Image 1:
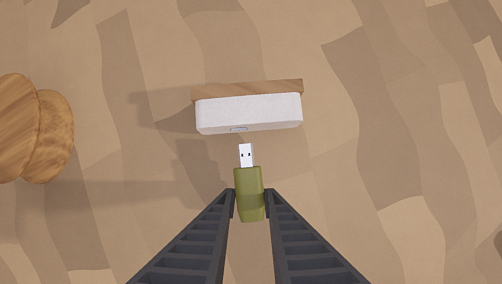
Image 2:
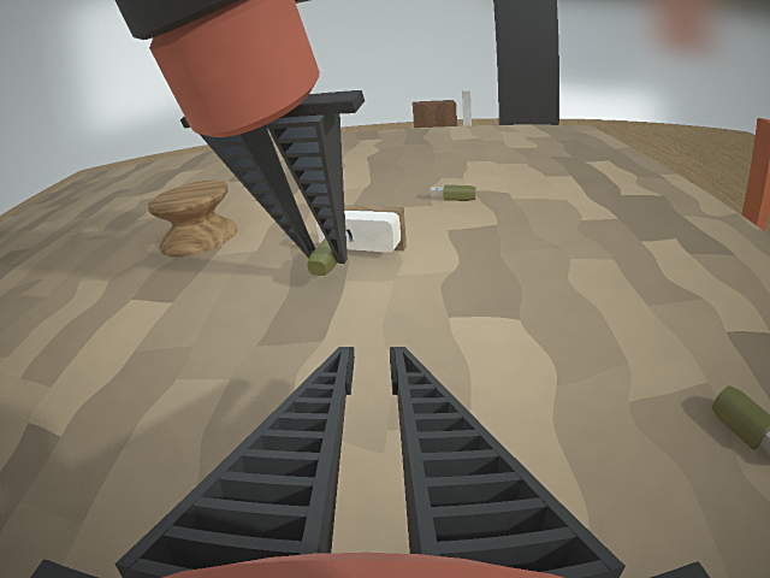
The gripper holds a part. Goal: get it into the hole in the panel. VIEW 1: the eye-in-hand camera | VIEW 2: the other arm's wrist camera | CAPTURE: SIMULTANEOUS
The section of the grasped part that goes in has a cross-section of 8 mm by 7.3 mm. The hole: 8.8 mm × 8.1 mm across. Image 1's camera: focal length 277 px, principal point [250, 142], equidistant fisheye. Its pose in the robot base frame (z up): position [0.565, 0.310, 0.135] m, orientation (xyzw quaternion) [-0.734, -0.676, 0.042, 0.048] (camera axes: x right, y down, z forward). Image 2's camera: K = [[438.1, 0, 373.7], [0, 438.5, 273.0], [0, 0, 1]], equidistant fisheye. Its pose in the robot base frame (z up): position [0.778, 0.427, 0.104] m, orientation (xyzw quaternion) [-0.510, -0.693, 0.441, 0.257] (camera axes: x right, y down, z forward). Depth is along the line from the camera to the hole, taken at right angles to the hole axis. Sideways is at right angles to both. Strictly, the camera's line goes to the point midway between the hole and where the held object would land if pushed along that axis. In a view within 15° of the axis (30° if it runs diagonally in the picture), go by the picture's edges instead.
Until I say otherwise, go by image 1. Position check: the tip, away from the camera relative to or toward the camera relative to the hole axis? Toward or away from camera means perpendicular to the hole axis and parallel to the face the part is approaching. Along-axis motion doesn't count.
toward
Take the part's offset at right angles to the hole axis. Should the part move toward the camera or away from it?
away
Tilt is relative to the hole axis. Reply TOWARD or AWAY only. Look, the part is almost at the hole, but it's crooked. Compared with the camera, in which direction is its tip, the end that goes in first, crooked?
TOWARD
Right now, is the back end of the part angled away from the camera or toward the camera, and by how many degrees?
Away from the camera, 5 degrees
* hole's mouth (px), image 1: [238, 128]
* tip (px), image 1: [244, 143]
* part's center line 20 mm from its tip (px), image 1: [248, 182]
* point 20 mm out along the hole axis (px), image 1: [241, 166]
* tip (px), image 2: [343, 234]
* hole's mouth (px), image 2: [345, 235]
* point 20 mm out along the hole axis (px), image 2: [333, 248]
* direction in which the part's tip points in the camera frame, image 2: [0.33, -0.55, 0.77]
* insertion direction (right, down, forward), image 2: [0.35, -0.48, 0.81]
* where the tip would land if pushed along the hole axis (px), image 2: [348, 229]
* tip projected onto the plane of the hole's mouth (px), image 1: [243, 127]
